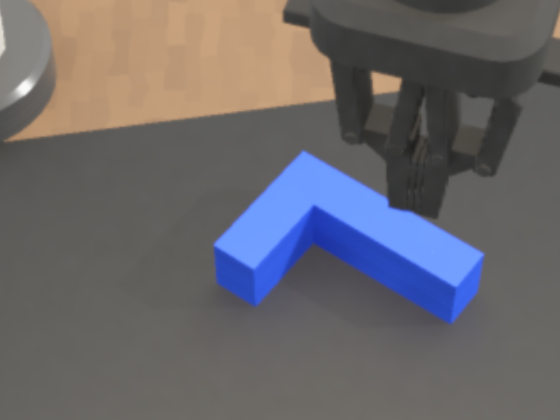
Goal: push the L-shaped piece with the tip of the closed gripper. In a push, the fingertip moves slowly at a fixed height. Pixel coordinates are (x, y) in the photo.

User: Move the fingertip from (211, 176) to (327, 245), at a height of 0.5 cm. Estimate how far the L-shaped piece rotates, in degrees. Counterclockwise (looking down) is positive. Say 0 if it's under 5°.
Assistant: 0
